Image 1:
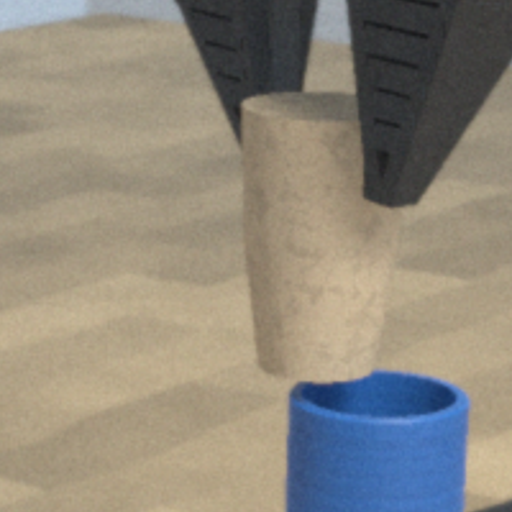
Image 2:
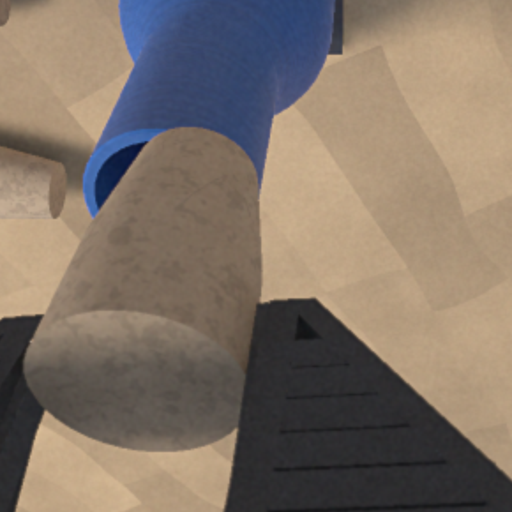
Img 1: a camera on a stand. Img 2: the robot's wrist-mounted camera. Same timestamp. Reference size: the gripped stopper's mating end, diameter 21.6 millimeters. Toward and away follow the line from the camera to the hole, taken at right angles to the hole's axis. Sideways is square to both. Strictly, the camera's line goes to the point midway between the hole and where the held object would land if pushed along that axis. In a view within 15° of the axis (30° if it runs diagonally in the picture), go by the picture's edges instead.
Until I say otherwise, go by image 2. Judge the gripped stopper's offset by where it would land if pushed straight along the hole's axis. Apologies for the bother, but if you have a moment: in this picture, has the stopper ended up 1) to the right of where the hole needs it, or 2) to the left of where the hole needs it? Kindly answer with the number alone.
1
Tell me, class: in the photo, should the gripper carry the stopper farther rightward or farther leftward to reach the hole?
It should carry it farther leftward.
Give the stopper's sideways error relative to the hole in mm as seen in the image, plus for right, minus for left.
+3 mm
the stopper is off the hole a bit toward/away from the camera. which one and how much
toward, 9 mm
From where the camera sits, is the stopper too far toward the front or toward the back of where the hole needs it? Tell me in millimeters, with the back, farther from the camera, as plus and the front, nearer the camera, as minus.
-9 mm
